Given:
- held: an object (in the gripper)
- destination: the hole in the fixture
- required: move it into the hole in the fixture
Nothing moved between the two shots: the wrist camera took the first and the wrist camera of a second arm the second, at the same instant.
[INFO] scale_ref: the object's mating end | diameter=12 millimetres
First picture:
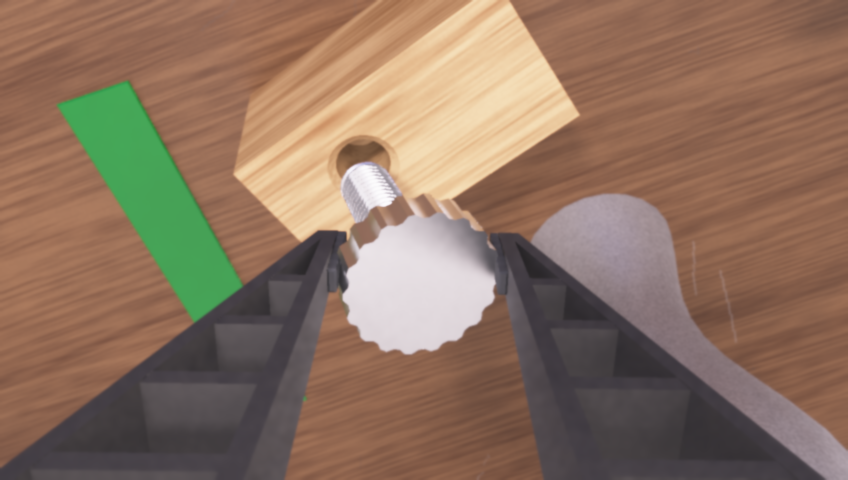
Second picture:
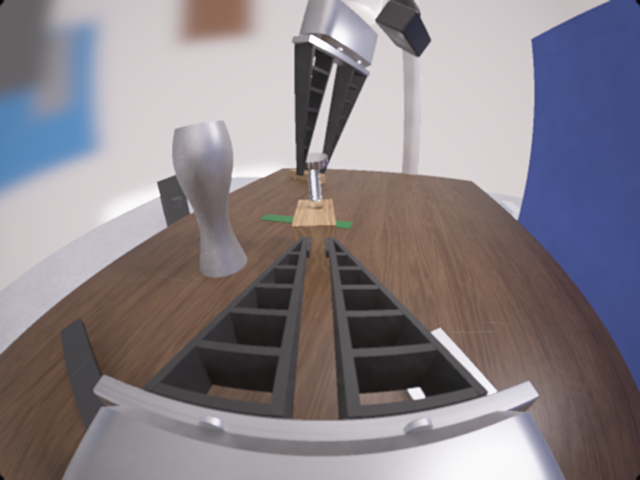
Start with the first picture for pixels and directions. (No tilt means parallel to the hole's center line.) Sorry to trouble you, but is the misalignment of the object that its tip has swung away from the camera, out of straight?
Yes
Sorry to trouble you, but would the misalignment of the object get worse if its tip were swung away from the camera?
Yes
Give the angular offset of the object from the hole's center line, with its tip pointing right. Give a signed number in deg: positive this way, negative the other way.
-11
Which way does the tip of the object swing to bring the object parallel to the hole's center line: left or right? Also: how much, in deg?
Right, 11°
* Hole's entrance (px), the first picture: (363,168)
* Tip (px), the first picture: (365,185)
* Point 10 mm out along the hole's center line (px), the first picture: (365,188)
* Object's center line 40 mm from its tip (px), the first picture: (415,271)
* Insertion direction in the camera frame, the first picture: [-0.12, -0.55, 0.83]
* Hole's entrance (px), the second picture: (316,206)
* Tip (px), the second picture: (315,199)
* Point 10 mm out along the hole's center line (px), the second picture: (315,197)
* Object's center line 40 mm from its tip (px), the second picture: (312,162)
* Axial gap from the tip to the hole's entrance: 8 mm
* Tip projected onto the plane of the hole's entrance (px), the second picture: (316,206)
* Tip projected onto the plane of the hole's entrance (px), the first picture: (363,168)
